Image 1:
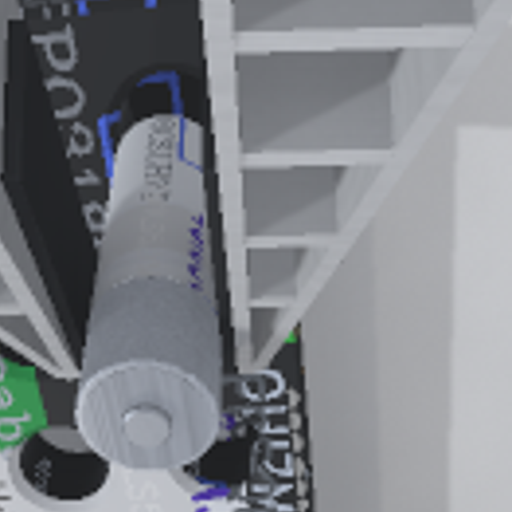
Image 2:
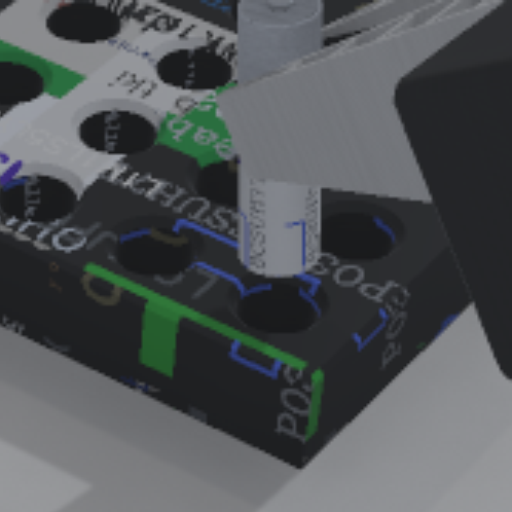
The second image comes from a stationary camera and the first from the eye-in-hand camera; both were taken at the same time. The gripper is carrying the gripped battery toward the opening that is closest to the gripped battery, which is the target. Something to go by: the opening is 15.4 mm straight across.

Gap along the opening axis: 9.7 mm
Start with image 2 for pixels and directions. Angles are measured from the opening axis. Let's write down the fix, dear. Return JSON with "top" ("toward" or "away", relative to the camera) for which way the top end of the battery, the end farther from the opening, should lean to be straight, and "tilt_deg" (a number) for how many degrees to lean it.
{"top": "toward", "tilt_deg": 4}
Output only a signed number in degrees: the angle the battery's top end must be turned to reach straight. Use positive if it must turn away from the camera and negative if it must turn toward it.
-4
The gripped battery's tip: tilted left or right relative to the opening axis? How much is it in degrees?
6 degrees right
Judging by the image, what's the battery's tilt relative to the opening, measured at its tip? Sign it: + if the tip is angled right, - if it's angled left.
6°
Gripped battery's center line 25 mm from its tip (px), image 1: (160, 277)
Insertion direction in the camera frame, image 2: [0.00, 0.69, 0.73]
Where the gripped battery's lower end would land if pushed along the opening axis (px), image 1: (174, 140)
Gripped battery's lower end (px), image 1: (170, 167)
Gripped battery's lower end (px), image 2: (279, 256)
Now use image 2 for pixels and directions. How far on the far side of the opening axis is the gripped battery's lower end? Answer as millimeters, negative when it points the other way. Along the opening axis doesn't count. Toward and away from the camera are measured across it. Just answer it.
+0.5
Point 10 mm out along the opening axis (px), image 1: (169, 161)
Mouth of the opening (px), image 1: (173, 134)
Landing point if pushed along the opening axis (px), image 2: (274, 299)
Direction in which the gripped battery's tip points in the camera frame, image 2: [0.09, 0.74, 0.66]
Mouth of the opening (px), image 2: (277, 301)
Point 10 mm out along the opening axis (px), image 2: (283, 257)
